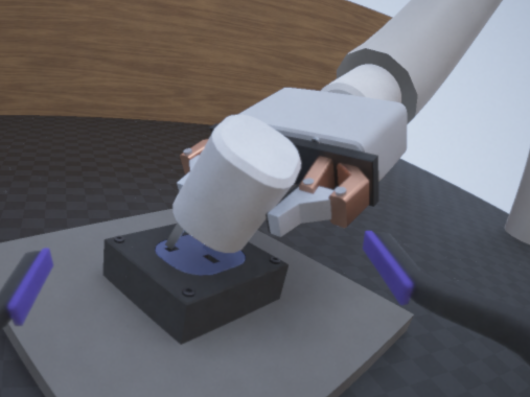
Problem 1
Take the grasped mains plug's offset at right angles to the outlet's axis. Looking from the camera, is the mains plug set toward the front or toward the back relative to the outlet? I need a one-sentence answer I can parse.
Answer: It is set toward the front.
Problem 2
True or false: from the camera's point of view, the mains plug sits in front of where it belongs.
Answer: True
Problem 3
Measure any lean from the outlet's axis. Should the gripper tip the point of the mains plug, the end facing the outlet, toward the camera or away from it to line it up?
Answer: Toward the camera
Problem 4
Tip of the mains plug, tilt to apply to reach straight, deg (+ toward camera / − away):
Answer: 20°
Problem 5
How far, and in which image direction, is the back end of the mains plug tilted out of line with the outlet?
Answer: 18° to the right
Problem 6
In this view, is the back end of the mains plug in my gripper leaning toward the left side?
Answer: No
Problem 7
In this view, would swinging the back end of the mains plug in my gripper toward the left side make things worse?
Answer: No
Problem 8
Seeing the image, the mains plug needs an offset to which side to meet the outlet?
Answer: The right
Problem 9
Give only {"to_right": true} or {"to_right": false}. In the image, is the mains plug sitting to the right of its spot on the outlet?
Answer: {"to_right": false}
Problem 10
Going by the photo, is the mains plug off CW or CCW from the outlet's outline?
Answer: It's off 30° CCW.
